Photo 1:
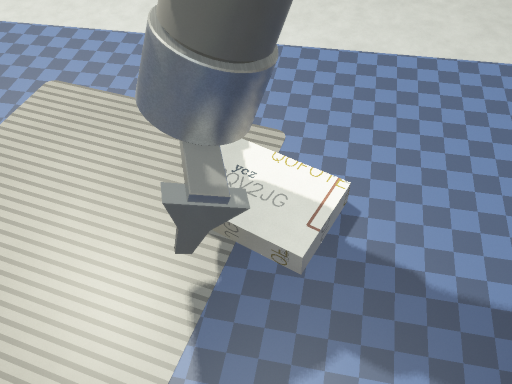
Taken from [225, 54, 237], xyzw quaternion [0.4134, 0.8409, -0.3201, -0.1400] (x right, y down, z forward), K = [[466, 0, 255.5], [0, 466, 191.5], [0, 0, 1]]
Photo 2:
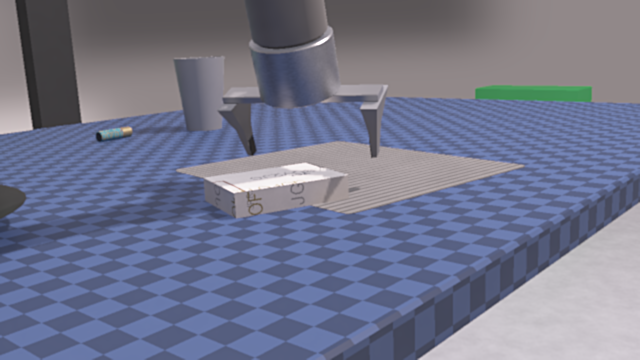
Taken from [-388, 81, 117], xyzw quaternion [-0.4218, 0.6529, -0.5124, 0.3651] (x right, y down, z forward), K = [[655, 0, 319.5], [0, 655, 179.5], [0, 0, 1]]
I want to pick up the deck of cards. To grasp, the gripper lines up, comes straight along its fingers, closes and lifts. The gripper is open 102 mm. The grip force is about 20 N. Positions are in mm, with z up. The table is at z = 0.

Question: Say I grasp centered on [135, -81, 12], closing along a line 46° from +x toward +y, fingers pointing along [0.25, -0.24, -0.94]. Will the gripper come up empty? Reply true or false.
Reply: true
